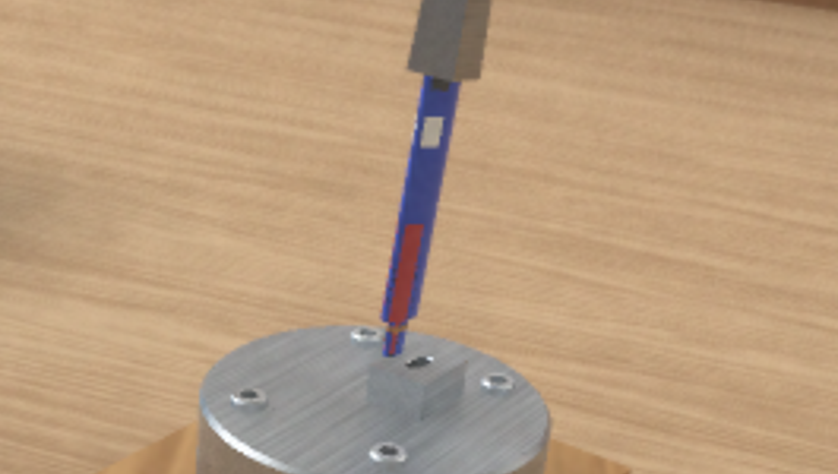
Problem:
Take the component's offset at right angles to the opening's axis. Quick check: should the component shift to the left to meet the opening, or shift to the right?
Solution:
It should shift to the right.
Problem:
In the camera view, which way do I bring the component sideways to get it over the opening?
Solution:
To the right
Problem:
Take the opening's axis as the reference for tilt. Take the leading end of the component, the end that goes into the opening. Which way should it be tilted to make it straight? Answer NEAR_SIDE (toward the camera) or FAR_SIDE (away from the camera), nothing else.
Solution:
FAR_SIDE
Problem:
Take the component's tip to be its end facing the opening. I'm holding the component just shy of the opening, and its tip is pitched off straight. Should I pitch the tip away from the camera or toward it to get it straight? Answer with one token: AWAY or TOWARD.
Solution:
AWAY
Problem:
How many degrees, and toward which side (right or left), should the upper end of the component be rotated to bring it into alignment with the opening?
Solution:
4° to the left
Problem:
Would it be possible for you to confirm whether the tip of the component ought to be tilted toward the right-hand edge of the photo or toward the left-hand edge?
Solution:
It ought to be tilted toward the right-hand edge.
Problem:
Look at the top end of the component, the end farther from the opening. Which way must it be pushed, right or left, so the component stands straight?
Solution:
Left
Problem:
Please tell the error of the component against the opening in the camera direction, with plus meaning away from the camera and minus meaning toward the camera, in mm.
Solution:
-2.0 mm
